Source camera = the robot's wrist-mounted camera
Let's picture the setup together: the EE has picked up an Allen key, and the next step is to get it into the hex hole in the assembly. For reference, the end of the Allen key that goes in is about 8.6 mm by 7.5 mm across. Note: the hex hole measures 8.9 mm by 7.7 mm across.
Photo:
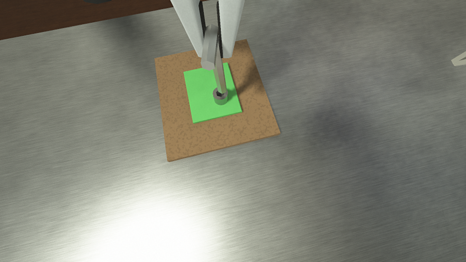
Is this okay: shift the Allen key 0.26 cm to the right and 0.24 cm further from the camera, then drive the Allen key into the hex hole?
Not yet. That move goes the wrong way. Twist the Allen key 18° anticlockwise, as seen from its tail end. Move the Allen key 0.26 cm to the left and 0.24 cm further from the camera. Then push it straight in.
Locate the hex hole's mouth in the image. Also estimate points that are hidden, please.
(220, 93)
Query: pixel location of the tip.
(222, 90)
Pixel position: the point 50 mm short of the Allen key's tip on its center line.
(214, 51)
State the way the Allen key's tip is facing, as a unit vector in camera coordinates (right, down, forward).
[0.05, 0.31, 0.95]
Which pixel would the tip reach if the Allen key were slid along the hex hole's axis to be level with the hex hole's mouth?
(223, 94)
